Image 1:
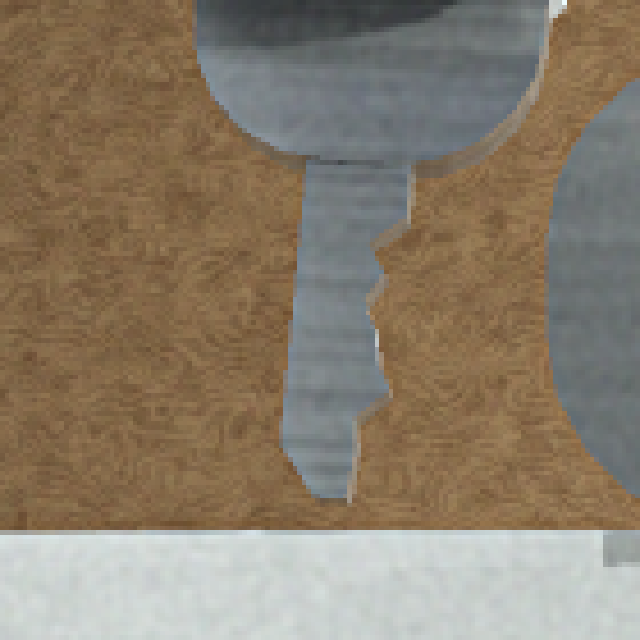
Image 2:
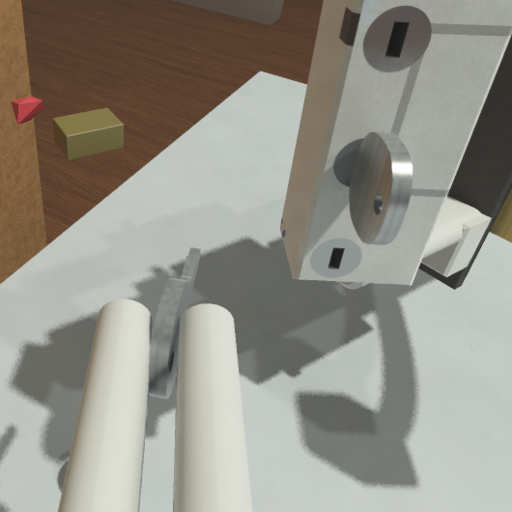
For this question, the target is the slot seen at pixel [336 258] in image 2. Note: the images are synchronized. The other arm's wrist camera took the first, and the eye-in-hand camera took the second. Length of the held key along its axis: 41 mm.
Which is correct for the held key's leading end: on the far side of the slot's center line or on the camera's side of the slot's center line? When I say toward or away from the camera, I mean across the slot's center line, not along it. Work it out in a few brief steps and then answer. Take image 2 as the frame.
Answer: Image 2: leading end at (195, 251), slot at (336, 258)
Image 1: leading end at (332, 501), slot at (188, 532)
Let g be the gap along the axis, d the offset away from image 2's camera, and s the offset to the right in image 2
s ≈ -32.5 mm
In image 2 it looks -11.9 mm out along the axis: 0.65 g + 0.75 d + 0.14 s = -11.9
In image 1 it looks 1.7 mm out along the axis: 1.0 g = 1.7
Solving: g = 1.7 mm, d = -11.3 mm
Final answer: camera's side

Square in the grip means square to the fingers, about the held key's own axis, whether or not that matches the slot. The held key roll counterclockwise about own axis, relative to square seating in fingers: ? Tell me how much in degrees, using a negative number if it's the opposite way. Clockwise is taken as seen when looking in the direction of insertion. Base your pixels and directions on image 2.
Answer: 0

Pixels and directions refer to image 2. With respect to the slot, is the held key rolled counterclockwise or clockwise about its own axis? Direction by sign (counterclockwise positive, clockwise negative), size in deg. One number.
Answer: 0

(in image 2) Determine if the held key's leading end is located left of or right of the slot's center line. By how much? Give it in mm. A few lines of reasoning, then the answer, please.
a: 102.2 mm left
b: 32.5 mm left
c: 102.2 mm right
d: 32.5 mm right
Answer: Leading end at (195, 251), slot at (336, 258)
Gap along the axis ≈ 1.7 mm
Pushed straight in, it lands at (195, 247)
Its miss has a component of 135.7 px left
Scale that way ≈ 4.17 px/mm
Offset = 135.7 / 4.17 = 32.5 mm
Final answer: b
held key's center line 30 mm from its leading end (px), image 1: (375, 13)
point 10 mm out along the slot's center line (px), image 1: (190, 301)
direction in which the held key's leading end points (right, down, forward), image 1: [-0.04, 0.97, -0.22]
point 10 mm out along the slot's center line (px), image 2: (346, 285)
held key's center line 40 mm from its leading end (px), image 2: (158, 374)
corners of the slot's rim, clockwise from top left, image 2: (333, 247), (344, 248), (338, 269), (327, 268)
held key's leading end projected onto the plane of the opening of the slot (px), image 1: (332, 530)
